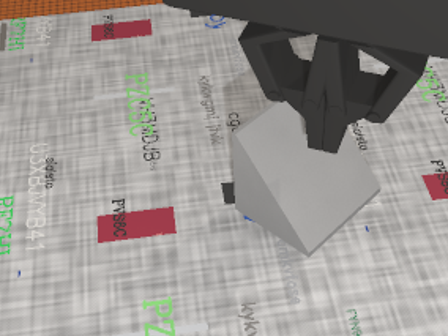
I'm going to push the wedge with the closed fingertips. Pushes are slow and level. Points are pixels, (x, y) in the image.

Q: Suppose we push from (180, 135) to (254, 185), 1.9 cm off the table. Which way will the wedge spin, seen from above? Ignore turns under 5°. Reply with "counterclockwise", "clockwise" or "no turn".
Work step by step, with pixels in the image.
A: In the image, it goes mostly right.
The center of mass is at (298, 168).
The push's line passes below the center of mass.
Pushing right, below the center of mass, turns it counterclockwise.
Answer: counterclockwise
